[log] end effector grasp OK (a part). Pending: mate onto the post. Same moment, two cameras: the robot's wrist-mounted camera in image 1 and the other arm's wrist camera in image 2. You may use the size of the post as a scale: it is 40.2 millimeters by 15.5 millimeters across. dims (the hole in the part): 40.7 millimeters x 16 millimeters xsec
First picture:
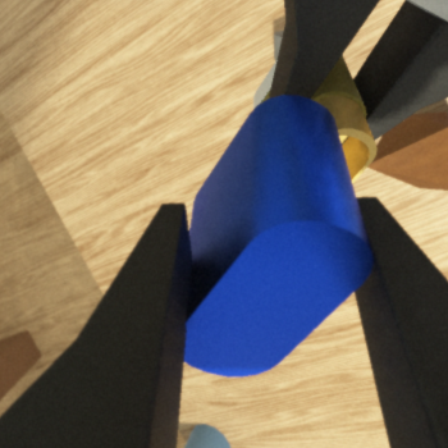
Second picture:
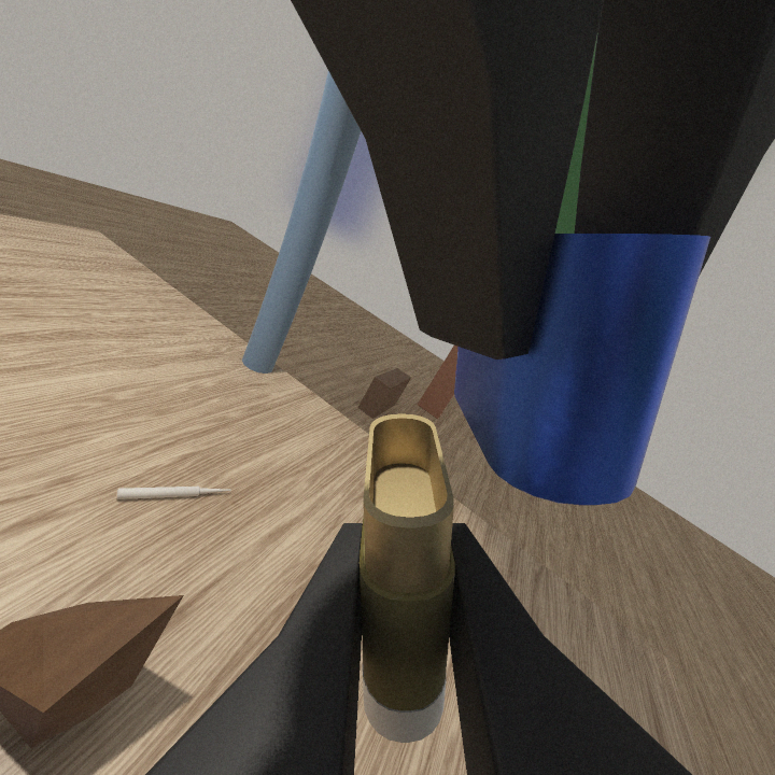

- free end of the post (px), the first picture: [318, 185]
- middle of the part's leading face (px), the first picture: [261, 170]
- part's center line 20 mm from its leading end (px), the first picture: [264, 248]
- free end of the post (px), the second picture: [405, 456]
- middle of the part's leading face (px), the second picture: [523, 425]
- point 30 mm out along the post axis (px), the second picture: [408, 309]
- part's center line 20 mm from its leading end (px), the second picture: [542, 314]
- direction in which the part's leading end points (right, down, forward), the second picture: [-0.02, 0.94, 0.35]
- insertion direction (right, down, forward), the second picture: [0.00, 0.93, 0.37]
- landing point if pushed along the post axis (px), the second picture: [516, 472]
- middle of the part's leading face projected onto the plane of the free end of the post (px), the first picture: [259, 141]

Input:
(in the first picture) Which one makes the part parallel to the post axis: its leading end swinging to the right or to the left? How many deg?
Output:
left, 1°

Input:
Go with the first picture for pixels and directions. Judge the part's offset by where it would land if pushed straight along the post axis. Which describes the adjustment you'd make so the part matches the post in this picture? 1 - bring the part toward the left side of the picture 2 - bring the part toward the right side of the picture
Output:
2

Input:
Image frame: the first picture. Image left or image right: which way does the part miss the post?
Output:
Image left

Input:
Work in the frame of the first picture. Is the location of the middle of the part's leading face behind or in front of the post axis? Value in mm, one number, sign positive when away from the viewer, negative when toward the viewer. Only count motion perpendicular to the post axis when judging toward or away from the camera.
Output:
-17.2

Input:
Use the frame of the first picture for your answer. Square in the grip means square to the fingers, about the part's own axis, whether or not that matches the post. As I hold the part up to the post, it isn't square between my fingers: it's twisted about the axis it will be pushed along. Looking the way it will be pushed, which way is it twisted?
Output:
Clockwise

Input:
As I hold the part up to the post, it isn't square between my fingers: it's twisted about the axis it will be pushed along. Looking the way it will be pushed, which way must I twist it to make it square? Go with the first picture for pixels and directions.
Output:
Counterclockwise

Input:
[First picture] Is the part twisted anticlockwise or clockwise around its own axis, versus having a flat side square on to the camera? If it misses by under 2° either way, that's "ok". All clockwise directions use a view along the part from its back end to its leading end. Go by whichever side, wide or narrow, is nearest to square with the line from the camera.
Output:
clockwise
